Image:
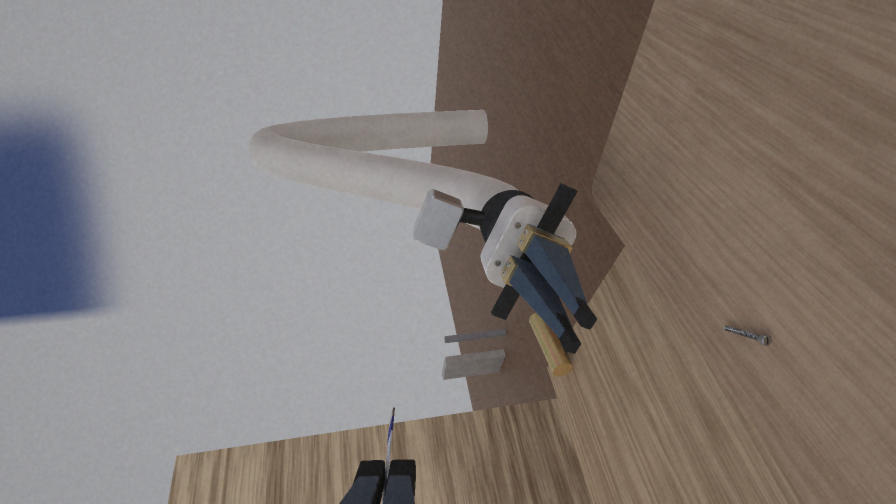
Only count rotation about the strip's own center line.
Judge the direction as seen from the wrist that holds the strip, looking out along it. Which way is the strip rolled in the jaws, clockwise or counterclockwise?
clockwise
